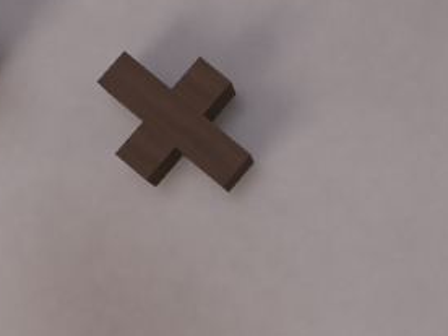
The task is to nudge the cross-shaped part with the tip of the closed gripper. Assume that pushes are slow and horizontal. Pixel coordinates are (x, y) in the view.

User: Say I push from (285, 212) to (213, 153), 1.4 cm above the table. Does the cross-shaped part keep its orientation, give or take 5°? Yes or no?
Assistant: Yes
